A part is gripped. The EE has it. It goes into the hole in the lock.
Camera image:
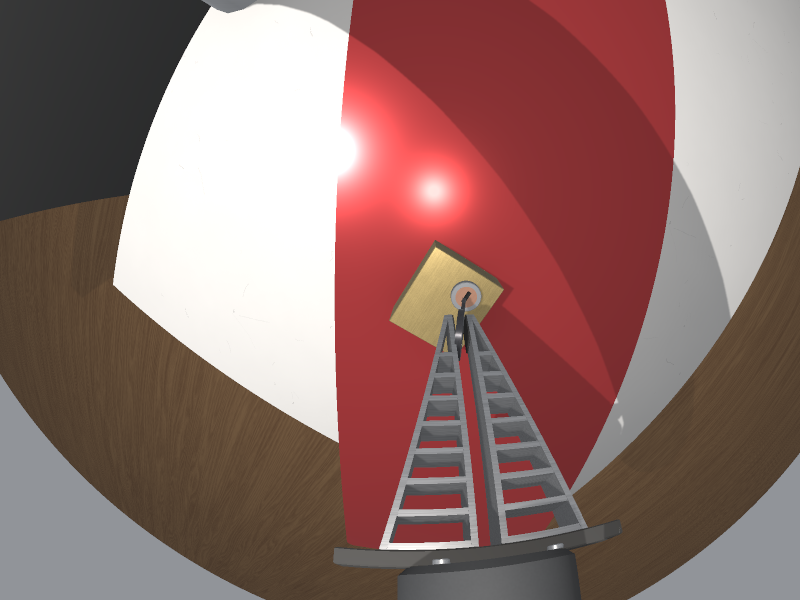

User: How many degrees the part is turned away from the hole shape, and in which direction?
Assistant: 31° counterclockwise
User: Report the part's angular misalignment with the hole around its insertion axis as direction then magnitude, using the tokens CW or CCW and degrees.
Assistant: CCW 31
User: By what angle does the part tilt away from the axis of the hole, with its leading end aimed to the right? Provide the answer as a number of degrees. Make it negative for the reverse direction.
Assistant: 12
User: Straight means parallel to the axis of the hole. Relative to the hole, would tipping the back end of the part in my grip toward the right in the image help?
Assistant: Yes
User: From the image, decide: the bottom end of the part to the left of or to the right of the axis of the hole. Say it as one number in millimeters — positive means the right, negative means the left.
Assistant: -1.5
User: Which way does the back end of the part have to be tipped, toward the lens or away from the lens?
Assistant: Toward the lens
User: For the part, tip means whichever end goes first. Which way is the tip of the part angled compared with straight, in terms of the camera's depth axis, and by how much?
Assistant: Toward the camera, 11°
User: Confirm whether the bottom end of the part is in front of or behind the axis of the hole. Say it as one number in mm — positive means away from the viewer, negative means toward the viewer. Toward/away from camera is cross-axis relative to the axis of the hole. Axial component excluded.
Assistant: -0.8
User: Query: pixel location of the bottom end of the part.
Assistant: (464, 299)
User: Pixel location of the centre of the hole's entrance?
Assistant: (466, 297)
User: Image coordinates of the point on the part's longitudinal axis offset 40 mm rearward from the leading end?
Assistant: (458, 343)
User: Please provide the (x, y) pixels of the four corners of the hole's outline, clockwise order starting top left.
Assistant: (468, 290), (471, 293), (464, 303), (460, 301)
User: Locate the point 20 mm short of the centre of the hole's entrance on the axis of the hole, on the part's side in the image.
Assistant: (469, 309)
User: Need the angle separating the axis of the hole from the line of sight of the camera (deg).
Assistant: 20°
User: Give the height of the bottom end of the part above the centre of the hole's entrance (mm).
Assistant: 4.8 mm
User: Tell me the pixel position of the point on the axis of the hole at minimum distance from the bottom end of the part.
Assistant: (467, 299)
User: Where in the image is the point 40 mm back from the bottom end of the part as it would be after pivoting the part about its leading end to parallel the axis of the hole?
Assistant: (471, 327)
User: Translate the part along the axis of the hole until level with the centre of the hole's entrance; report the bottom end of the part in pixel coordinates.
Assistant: (463, 296)
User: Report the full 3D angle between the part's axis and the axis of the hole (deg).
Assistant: 16°
